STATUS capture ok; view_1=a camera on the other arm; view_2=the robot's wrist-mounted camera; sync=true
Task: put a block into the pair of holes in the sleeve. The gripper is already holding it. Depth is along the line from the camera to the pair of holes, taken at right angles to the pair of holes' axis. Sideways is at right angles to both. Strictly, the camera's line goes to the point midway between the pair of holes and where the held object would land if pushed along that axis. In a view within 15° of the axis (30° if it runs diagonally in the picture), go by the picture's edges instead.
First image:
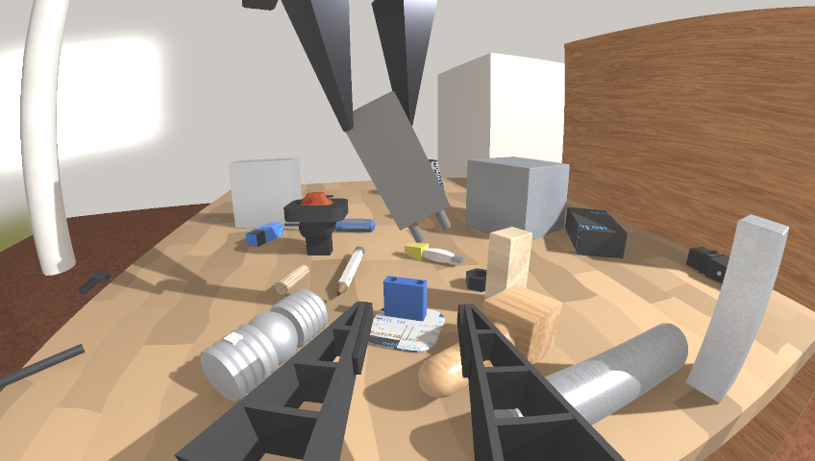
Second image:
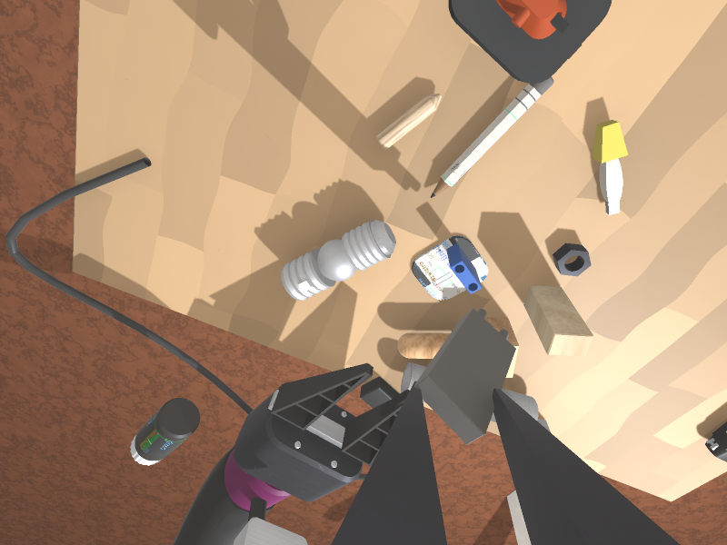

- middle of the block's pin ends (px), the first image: (433, 234)
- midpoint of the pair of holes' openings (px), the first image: (405, 280)
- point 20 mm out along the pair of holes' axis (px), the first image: (404, 250)
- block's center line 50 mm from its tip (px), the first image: (394, 158)
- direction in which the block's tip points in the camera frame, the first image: [0.44, 0.81, 0.39]
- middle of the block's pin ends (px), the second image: (493, 322)
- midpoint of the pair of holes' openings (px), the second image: (466, 278)
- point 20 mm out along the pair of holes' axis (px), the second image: (471, 296)
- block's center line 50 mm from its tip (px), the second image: (469, 368)
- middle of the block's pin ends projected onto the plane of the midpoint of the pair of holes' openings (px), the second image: (483, 293)
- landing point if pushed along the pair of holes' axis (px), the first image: (432, 281)
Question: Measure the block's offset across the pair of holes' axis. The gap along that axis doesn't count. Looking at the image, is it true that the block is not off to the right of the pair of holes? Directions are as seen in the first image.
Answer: No
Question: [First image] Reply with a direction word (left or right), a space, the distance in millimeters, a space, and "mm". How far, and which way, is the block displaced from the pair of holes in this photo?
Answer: right 16.8 mm
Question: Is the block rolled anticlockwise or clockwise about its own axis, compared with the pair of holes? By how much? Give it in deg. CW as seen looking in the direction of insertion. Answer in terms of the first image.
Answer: anticlockwise, 20 degrees
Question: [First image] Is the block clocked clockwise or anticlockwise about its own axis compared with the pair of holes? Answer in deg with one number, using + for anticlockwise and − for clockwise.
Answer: 20
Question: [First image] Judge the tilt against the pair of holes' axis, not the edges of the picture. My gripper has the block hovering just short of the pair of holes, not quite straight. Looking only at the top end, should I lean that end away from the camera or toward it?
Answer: Away from the camera.
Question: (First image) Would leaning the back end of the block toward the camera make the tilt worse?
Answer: Yes
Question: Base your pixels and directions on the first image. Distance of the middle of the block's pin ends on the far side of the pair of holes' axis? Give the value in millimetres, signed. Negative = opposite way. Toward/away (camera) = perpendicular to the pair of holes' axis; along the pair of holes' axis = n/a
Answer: -1.3
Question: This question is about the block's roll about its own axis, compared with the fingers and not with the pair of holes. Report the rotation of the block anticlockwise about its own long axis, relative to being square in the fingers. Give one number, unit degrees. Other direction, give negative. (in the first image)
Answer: -32
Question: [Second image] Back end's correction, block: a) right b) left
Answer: a
